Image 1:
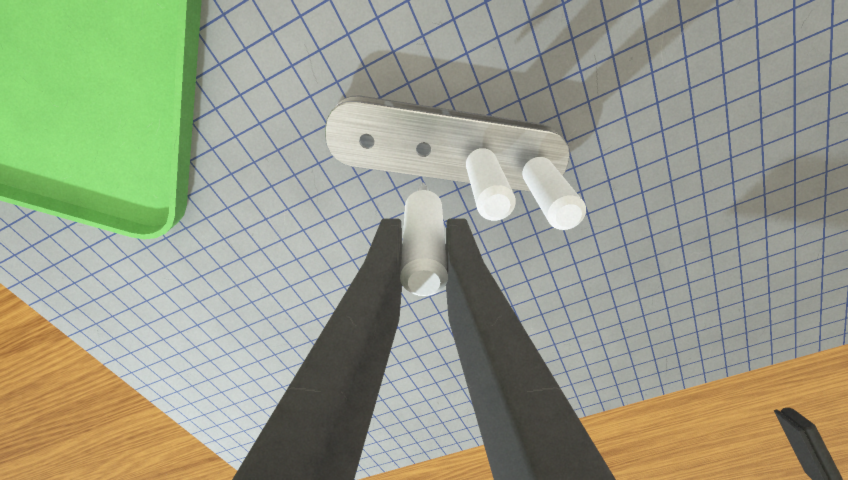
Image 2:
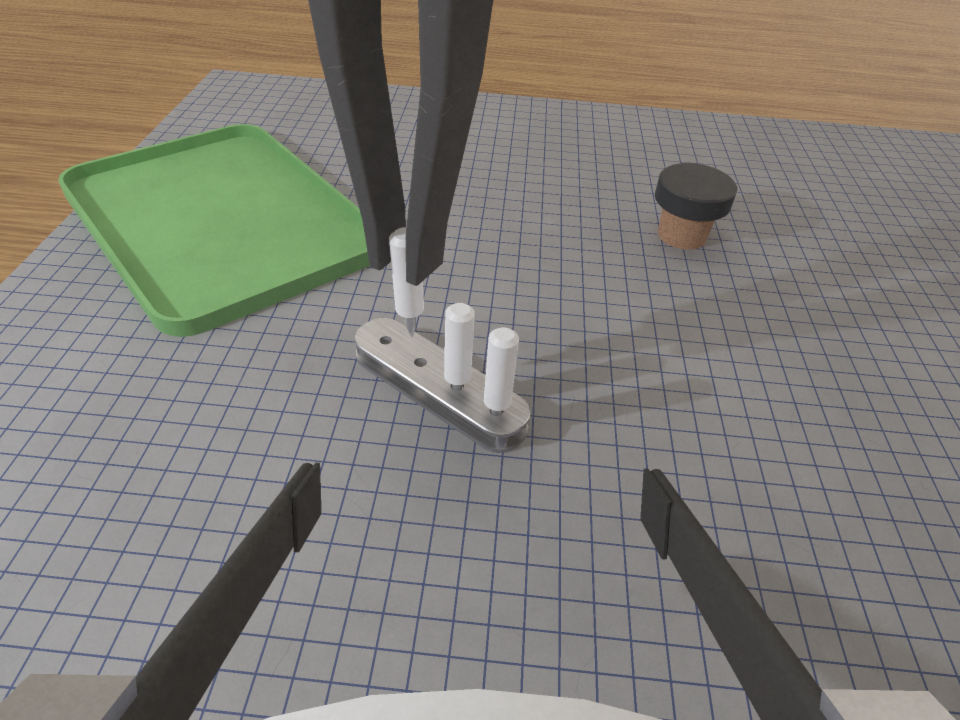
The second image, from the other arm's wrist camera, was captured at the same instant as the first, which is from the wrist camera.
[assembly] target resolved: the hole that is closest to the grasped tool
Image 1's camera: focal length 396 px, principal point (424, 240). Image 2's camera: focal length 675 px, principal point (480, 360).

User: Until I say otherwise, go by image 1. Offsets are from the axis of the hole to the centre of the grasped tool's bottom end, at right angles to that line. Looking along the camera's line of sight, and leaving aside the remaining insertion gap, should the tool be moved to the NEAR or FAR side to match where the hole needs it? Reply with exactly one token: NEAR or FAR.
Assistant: NEAR

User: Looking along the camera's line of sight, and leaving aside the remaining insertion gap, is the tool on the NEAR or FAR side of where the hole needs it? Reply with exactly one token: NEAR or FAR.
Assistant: FAR

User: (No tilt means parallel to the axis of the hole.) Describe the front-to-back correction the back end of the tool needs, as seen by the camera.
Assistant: Leaning toward the camera

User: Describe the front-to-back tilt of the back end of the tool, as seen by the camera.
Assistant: Leaning away from the camera
